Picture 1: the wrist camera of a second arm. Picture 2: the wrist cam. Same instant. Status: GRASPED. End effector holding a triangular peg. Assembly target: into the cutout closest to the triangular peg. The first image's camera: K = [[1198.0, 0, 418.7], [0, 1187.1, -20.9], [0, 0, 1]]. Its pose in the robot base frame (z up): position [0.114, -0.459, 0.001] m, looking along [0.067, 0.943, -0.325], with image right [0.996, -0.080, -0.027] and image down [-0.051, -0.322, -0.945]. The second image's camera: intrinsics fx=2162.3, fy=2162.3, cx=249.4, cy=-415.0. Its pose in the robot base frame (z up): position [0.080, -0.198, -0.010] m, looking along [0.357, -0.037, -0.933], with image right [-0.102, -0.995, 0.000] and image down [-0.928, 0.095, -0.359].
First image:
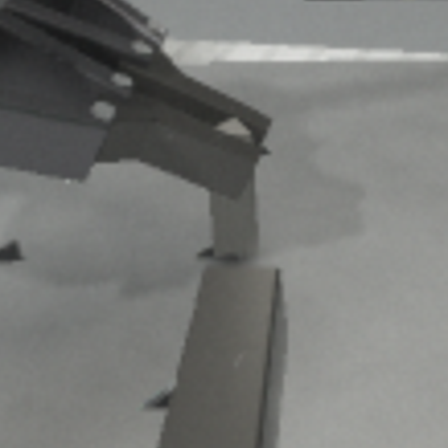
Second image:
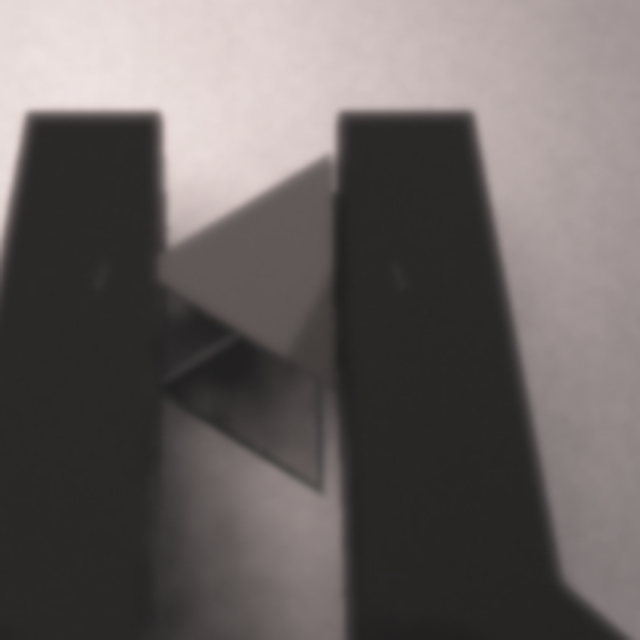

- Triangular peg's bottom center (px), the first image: (239, 248)
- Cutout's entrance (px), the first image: (219, 250)
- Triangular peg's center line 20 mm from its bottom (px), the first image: (233, 174)
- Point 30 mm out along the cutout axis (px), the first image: (209, 141)
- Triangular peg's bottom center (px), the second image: (283, 299)
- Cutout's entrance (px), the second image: (263, 386)
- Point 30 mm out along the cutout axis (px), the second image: (267, 378)
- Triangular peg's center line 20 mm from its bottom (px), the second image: (274, 281)
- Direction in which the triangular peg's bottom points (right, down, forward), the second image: [0.04, 0.36, 0.93]
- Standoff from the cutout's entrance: 0.0013 m
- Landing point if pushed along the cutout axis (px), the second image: (283, 300)
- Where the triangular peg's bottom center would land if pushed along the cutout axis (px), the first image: (239, 253)

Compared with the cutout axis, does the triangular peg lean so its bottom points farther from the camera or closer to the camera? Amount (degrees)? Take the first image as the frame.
2.2° closer

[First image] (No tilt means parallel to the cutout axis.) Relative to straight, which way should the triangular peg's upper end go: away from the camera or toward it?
Its upper end should go toward the camera.

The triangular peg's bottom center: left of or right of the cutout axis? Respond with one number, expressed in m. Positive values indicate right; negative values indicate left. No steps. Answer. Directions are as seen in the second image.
0.0013

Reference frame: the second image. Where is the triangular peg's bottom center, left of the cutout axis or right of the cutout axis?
Right
